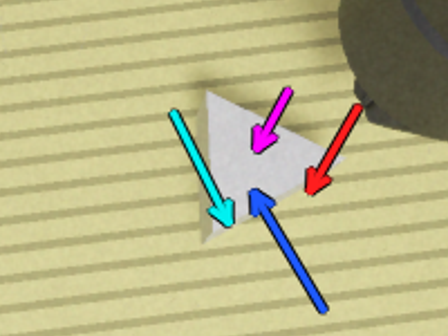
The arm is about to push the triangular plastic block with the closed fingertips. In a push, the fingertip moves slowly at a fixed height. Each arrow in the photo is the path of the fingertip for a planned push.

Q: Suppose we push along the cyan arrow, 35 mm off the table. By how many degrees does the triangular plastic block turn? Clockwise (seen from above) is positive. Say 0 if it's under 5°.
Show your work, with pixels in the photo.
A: The push goes from [173, 113] to [228, 222].
In the photo, it goes mostly down.
The center of mass is at [246, 170]. Projected to the push's height, it's at [253, 161].
The push's line passes left of the center of mass.
Pushing down, left of the center of mass, turns it counterclockwise.
Answer: -20
